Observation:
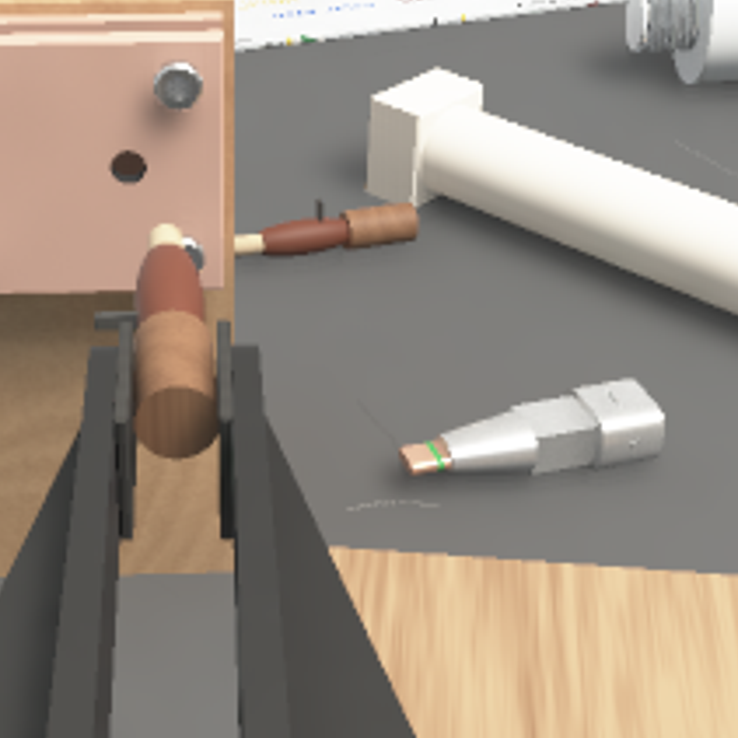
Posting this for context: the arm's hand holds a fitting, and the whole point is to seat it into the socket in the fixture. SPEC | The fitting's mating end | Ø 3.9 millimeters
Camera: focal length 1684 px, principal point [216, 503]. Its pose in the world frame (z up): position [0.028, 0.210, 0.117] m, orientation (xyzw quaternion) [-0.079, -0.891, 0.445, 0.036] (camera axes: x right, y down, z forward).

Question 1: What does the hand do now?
Shift the fitting 4.4 mm left and 4.4 mm to the far side. Then push it straight in.
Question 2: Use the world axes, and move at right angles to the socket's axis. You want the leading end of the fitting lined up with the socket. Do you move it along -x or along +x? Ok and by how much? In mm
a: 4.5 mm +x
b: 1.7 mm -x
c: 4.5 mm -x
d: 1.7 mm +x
a
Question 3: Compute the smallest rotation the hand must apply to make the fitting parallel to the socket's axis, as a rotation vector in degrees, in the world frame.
[-2, 0, -1]
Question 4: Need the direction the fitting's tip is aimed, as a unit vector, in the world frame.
[-0.12, -0.99, -0.03]
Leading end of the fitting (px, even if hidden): [165, 238]
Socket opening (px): [128, 167]
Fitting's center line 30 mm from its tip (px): [174, 379]
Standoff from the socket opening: 26.8 mm
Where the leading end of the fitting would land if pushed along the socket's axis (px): [164, 134]
